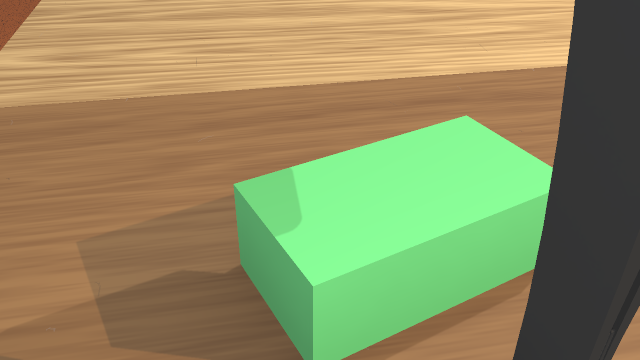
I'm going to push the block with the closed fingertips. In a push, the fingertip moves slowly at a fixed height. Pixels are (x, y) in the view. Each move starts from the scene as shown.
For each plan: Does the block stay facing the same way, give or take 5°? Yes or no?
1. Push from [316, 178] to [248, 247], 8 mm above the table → No
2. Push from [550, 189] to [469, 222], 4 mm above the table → Yes
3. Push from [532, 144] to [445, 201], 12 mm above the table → Yes
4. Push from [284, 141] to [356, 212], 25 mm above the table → No
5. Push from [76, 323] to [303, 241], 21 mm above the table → Yes
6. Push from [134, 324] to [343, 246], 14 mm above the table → Yes
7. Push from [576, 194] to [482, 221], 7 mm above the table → Yes
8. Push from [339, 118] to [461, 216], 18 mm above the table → No
